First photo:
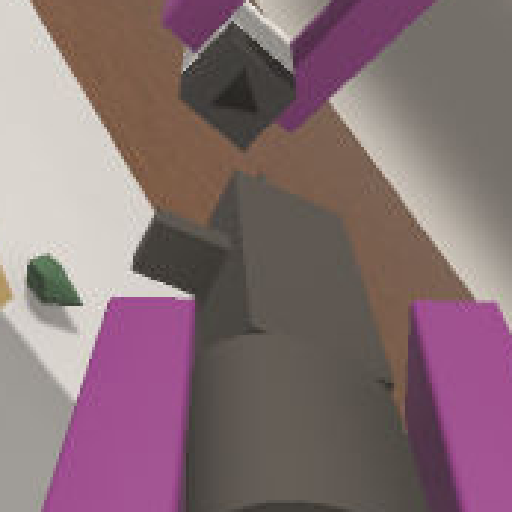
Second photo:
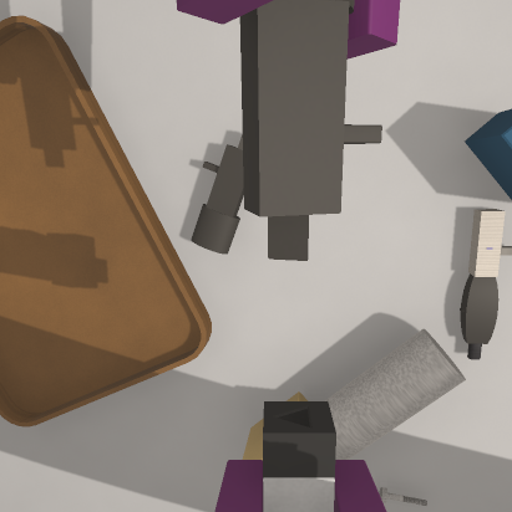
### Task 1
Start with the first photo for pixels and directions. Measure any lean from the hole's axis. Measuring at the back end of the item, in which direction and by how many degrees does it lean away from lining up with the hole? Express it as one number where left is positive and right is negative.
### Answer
-3.0°

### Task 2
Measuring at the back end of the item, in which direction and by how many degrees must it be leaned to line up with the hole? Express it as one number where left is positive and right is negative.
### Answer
+3.0°

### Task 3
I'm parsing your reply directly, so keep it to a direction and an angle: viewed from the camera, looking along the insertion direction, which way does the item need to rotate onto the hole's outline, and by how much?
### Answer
clockwise 16.5°

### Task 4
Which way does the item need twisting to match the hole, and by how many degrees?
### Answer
Clockwise, 16.5°

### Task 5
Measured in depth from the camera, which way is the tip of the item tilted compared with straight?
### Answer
Away from the camera

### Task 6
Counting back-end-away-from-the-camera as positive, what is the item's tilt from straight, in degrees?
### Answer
-2.8 degrees

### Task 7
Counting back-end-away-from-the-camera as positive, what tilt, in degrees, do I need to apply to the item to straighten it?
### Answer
2.8 degrees

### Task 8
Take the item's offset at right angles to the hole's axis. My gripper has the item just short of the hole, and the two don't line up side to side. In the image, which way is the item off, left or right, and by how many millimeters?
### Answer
Right, 2.9 mm
